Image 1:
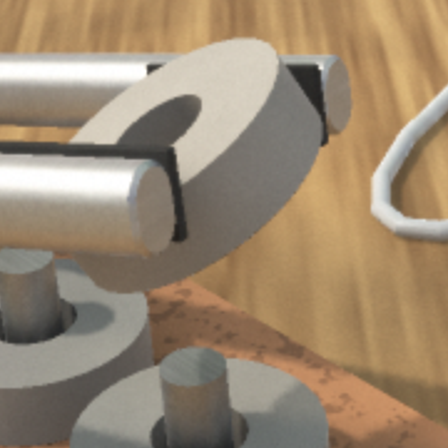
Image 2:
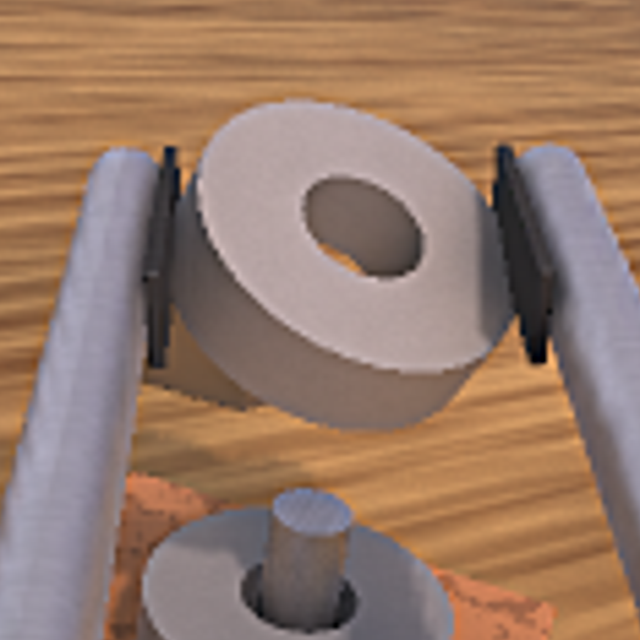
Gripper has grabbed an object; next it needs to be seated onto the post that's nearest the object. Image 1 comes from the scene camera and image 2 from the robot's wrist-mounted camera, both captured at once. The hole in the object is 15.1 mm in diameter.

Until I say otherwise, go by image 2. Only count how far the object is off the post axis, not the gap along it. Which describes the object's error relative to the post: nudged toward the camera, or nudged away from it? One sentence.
It's nudged away from the camera.
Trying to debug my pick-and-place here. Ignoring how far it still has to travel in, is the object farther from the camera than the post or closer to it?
Farther
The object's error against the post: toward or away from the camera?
Away
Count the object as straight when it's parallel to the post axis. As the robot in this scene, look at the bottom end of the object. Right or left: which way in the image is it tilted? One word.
left
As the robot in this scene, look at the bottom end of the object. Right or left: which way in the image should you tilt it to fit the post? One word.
right
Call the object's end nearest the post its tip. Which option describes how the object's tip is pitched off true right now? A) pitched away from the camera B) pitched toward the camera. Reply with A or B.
A
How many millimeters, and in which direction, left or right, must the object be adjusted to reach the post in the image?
3.3 mm, right
